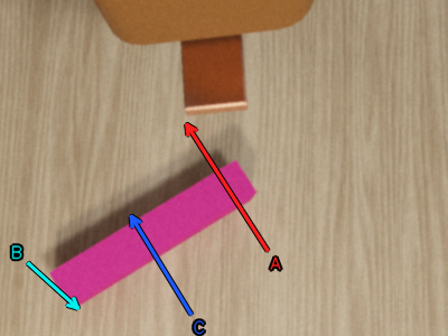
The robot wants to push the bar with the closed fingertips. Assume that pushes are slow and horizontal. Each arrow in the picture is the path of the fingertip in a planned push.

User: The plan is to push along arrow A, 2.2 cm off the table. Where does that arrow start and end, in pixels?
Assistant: From (267, 250) to (186, 124)

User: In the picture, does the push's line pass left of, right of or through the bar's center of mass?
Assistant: Right of it

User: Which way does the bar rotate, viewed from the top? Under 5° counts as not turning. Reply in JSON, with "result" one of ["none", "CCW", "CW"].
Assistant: {"result": "CCW"}
